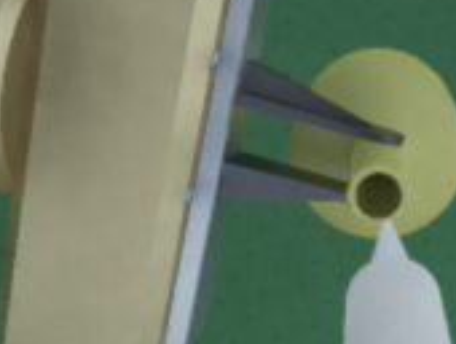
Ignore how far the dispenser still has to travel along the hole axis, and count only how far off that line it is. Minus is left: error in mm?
1.8 mm
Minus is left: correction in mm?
-1.8 mm
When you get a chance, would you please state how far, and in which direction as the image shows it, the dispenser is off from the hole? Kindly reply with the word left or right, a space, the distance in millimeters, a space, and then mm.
right 1.8 mm
